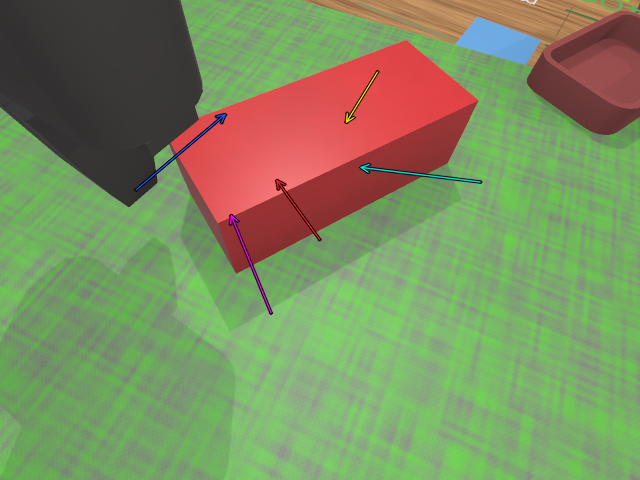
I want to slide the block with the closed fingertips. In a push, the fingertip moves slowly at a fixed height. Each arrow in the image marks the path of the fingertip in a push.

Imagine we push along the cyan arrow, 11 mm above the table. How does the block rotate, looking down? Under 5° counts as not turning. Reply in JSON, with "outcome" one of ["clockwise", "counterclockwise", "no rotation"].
{"outcome": "counterclockwise"}
